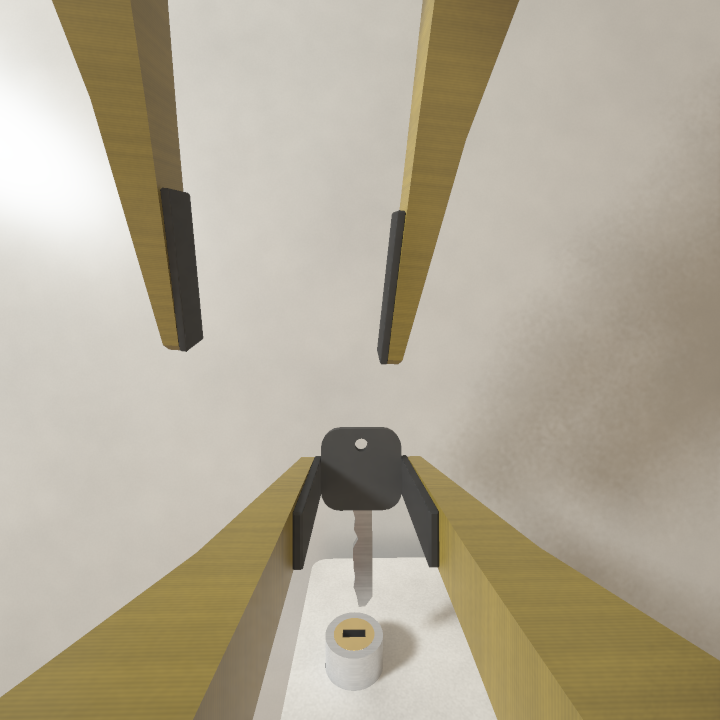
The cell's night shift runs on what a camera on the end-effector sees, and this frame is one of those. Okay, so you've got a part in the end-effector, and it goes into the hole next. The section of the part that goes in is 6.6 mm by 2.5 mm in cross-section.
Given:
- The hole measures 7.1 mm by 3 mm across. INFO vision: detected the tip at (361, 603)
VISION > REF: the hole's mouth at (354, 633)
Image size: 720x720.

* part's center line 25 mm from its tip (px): (361, 522)
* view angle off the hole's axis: 52°
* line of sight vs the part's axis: 55°
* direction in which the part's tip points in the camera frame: [0.00, 1.00, -0.03]
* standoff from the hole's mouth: 9 mm
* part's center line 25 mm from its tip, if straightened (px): (361, 522)
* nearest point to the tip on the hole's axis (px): (354, 604)
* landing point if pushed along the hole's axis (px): (361, 633)

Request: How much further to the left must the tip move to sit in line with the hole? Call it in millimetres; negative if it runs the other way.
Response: 2

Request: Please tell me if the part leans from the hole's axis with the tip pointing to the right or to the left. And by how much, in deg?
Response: 0°
